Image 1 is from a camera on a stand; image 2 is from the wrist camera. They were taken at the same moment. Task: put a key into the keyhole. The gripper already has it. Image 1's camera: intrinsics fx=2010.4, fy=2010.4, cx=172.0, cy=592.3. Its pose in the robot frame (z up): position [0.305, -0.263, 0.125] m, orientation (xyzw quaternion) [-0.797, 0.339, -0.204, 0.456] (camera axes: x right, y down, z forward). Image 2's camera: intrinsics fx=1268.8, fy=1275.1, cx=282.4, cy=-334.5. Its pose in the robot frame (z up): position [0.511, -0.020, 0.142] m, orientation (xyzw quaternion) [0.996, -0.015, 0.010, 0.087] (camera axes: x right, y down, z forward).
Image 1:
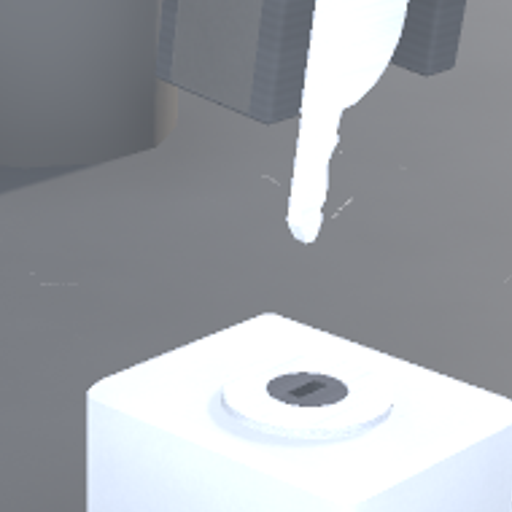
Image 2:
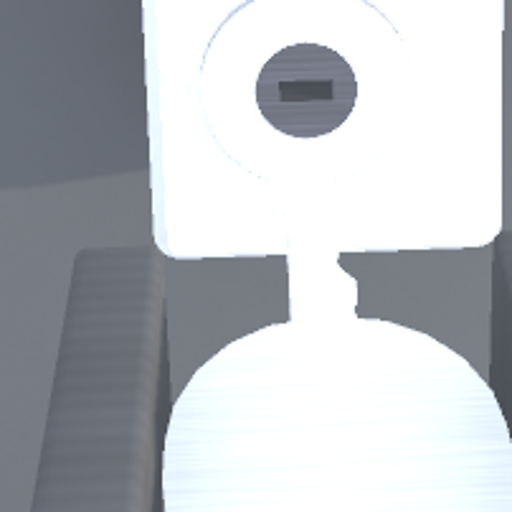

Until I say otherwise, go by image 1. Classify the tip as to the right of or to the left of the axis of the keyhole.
left
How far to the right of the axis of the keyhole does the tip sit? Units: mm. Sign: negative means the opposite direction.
-1.5
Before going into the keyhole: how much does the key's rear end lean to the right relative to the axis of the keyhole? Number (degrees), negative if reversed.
4.9
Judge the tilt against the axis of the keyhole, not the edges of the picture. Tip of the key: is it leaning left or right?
Left.
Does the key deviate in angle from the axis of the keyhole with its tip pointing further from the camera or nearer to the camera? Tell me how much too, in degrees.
further, 3.5°
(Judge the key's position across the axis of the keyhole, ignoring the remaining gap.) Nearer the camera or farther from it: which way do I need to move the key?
Nearer the camera.
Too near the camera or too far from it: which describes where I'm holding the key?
Too far from it.
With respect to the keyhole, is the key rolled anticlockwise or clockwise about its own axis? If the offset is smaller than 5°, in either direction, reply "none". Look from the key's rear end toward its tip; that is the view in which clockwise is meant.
none
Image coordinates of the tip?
(304, 238)
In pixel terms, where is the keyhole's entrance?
(307, 389)
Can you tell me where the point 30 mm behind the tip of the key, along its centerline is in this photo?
(334, 29)
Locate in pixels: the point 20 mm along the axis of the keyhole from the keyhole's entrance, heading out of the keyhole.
(314, 259)
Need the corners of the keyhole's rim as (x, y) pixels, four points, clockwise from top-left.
(286, 393), (314, 380), (328, 385), (300, 398)
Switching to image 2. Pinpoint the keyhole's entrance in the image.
(306, 90)
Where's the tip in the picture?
(314, 186)
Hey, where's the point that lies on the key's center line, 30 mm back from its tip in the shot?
(336, 447)
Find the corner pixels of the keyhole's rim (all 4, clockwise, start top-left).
(279, 81), (332, 79), (333, 100), (279, 102)
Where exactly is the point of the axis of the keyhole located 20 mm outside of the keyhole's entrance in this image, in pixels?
(314, 189)
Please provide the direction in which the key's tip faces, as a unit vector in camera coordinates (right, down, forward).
[-0.03, -0.27, 0.96]
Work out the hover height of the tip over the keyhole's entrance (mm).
22.5 mm
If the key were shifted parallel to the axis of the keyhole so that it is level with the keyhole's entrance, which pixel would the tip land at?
(305, 75)
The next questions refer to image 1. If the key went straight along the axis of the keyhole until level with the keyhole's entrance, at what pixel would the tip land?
(296, 385)
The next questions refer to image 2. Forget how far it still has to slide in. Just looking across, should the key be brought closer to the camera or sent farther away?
farther away
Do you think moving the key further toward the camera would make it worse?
Yes
